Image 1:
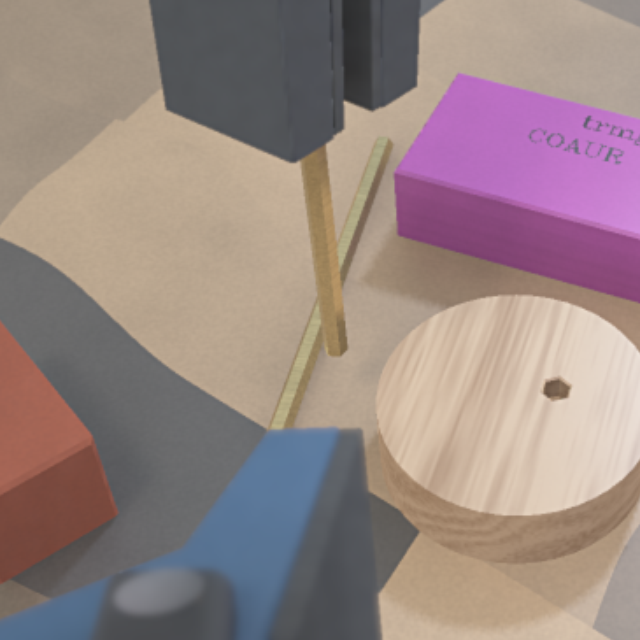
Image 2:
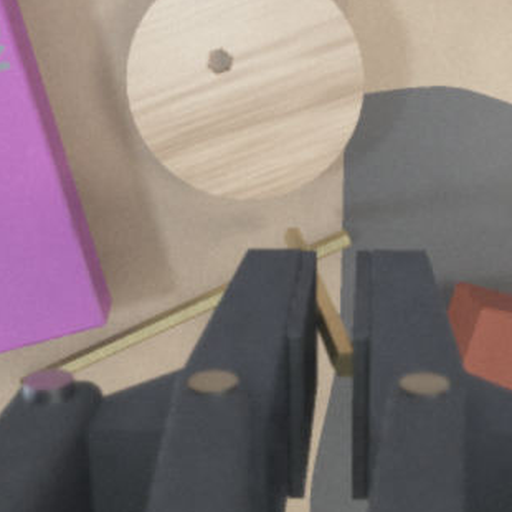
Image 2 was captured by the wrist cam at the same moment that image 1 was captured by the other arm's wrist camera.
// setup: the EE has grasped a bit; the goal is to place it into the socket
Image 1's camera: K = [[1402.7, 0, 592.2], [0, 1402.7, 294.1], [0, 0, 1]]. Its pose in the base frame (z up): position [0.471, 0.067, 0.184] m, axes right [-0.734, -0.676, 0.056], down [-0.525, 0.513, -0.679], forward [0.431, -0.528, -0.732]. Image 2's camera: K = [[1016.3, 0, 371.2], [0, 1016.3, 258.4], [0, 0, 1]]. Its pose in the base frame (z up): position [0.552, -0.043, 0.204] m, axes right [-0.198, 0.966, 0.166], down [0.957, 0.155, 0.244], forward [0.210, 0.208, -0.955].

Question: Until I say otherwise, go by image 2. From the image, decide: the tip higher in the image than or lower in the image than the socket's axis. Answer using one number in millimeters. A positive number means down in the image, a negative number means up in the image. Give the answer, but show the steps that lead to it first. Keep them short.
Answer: Tip at (292, 236), socket at (220, 61)
Gap along the axis ≈ 0.1 mm
Pushed straight in, it lands at (292, 235)
Its miss has a component of 175.7 px down in the image
Scale that way ≈ 5.3 px/mm
Offset = 175.7 / 5.3 = 33.2 mm
Answer: 33.2

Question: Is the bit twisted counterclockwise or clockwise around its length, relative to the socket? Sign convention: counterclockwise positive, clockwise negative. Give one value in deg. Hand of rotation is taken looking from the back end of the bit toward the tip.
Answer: -19
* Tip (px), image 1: (336, 349)
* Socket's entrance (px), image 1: (556, 388)
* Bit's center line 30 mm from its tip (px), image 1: (319, 212)
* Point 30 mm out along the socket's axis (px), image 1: (564, 254)
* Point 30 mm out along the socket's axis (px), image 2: (224, 73)
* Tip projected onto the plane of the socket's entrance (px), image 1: (336, 350)
